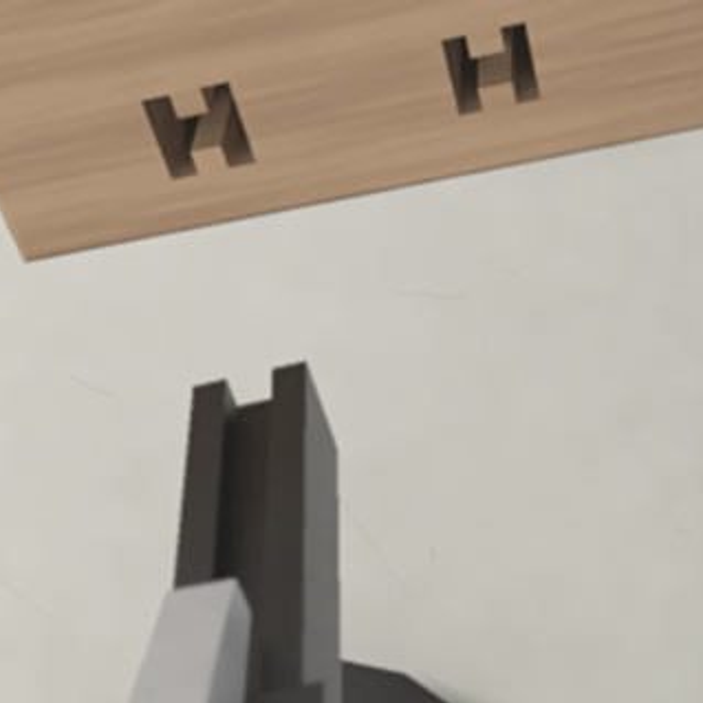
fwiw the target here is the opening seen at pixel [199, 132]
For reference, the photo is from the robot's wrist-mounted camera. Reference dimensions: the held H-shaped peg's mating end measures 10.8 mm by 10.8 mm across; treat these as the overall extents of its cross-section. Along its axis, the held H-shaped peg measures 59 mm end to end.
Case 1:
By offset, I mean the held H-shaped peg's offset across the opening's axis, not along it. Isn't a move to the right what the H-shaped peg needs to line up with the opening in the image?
No

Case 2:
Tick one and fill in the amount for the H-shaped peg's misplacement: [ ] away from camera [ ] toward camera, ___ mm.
Toward camera, 7.6 mm

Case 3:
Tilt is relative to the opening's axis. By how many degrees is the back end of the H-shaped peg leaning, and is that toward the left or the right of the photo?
4°, toward the right.

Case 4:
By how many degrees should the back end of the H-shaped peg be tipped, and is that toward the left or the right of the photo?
4°, toward the left.

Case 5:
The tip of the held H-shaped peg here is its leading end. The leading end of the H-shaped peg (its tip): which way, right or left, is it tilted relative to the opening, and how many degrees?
Left, 4°

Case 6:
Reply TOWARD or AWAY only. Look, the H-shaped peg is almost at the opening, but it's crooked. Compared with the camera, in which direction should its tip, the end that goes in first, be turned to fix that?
TOWARD
